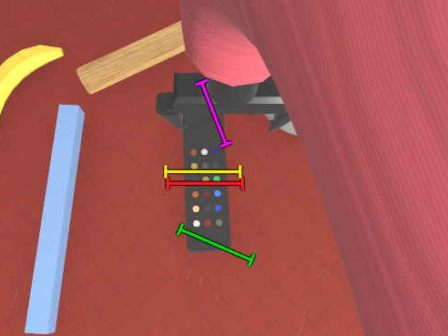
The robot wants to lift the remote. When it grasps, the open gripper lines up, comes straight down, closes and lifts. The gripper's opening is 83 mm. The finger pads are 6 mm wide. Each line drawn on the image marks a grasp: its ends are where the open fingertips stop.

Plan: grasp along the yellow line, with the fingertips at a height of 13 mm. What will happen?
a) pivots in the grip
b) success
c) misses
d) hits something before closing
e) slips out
b
